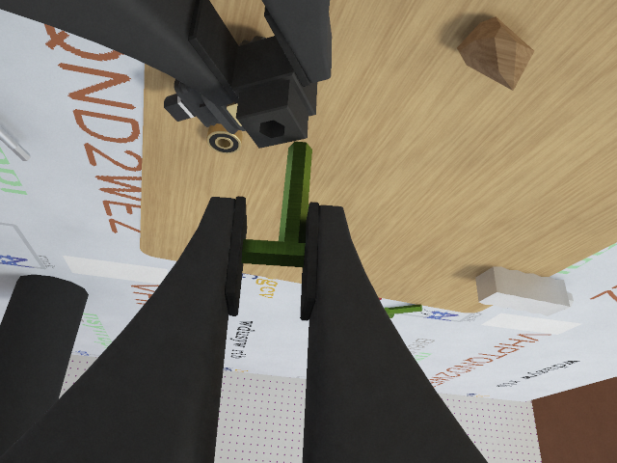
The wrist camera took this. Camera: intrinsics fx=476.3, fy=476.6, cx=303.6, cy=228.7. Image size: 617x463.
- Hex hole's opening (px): (272, 129)
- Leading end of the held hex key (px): (300, 147)
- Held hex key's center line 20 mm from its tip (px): (294, 213)
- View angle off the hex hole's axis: 51 degrees
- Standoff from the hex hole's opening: 1 mm
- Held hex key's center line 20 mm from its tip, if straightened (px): (296, 215)
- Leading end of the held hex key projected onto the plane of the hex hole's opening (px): (300, 144)

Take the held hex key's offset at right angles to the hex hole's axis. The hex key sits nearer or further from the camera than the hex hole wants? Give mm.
Further, 5 mm.

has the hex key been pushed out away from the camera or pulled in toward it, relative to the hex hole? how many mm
pushed out away from the camera, 5 mm

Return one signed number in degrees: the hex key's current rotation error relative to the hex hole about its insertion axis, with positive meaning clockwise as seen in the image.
22

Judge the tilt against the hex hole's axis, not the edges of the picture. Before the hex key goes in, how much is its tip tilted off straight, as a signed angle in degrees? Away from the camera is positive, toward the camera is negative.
+2°
